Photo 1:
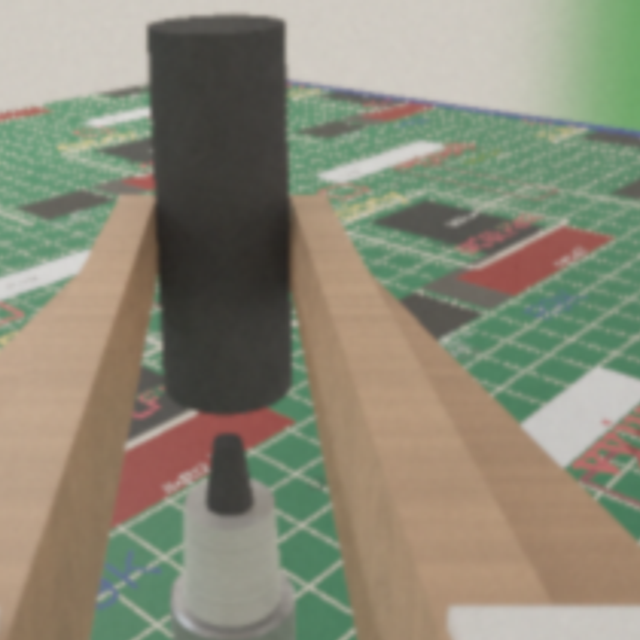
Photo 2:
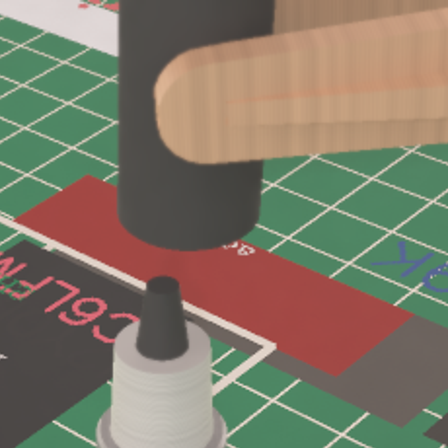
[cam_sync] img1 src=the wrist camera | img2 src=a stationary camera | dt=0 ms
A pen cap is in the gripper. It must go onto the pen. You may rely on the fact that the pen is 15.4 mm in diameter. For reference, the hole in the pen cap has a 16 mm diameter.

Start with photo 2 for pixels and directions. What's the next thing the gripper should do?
Shift the pen cap 3.3 mm to the left and 0.7 mm nearer to the camera. Then push it straight on.
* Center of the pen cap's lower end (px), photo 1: (228, 382)
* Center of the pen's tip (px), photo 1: (227, 440)
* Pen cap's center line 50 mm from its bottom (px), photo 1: (216, 46)
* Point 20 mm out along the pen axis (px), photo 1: (224, 317)
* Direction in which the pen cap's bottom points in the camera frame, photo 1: [0.03, 0.98, 0.20]
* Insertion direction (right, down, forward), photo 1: [0.03, 0.98, 0.19]
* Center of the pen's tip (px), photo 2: (162, 285)
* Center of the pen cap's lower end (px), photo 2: (188, 213)
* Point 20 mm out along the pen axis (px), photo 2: (164, 158)
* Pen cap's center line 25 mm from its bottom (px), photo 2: (194, 41)
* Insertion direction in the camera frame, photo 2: [0.07, 0.76, 0.65]
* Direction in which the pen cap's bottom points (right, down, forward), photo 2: [0.06, 0.75, 0.66]
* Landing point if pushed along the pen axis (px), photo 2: (186, 282)
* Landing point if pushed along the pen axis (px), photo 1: (230, 452)
